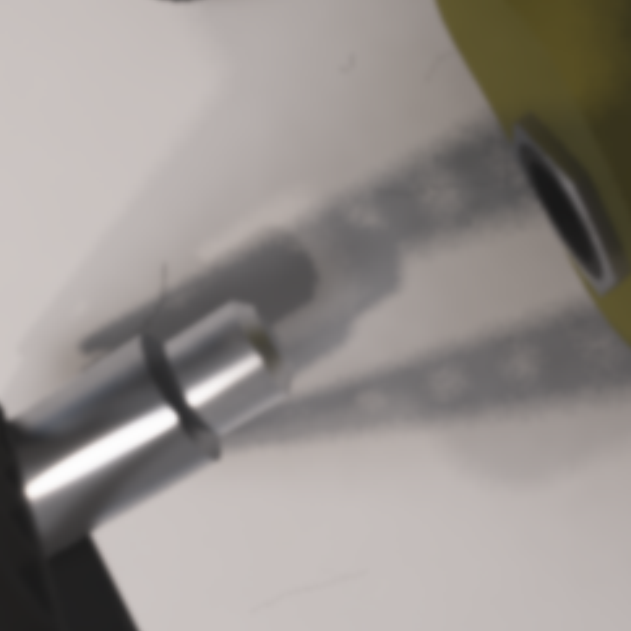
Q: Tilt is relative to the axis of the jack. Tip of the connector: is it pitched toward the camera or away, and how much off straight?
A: Away, 2°
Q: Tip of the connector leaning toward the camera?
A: No
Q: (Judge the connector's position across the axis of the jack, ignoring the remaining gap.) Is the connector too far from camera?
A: No
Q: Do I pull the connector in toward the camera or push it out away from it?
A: Push it out away from the camera, 2.6 mm.
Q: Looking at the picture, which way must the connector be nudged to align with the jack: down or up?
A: Down
